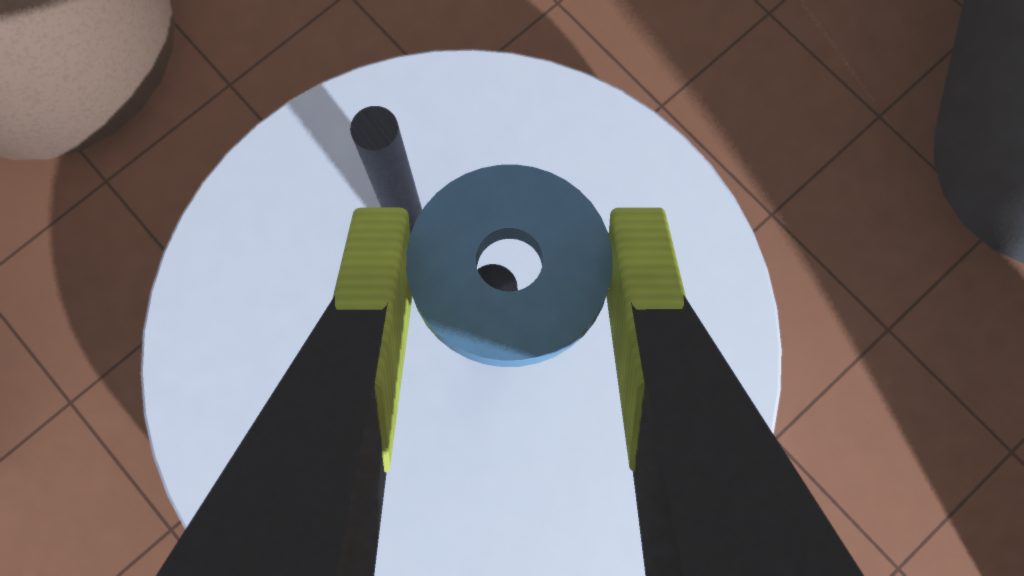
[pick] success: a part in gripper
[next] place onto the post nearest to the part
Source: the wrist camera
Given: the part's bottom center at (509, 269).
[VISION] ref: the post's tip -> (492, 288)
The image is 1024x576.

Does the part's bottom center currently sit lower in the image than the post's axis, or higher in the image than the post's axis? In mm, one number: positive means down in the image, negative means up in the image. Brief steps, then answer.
Bottom at (509, 269), post at (492, 288)
Gap along the axis ≈ 4.9 mm
Pushed straight on, it lands at (509, 278)
Its miss has a component of 9.6 px up in the image
Scale that way ≈ 7.02 px/mm
Offset = 9.6 / 7.02 = 1.4 mm
So: -1.4

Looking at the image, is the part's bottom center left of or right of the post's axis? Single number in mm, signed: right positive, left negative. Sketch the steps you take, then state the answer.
Bottom at (509, 269), post at (492, 288)
Gap along the axis ≈ 4.9 mm
Pushed straight on, it lands at (509, 278)
Its miss has a component of 16.8 px right
Scale that way ≈ 7.23 px/mm
Offset = 16.8 / 7.23 = 2.3 mm
So: +2.3
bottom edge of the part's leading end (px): (509, 367)
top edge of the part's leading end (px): (509, 177)
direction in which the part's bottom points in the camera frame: [0.01, 0.29, 0.96]
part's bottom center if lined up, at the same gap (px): (492, 279)
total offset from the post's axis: 2.7 mm
